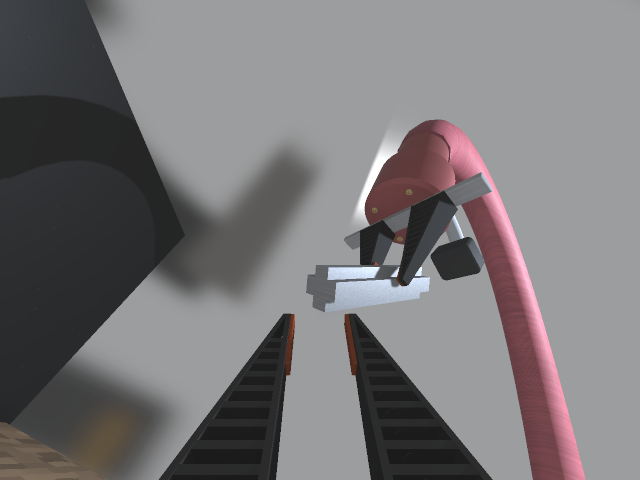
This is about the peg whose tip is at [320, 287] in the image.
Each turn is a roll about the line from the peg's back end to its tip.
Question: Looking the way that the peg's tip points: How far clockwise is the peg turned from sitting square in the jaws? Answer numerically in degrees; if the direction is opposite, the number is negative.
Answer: -23
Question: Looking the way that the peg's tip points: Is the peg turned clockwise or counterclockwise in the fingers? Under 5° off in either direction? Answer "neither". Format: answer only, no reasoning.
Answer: Counterclockwise
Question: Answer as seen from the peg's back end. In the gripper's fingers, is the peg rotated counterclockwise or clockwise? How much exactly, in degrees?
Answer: Counterclockwise, 23°
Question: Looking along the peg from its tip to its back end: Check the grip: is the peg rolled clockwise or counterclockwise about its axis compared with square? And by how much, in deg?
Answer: Clockwise, 23°
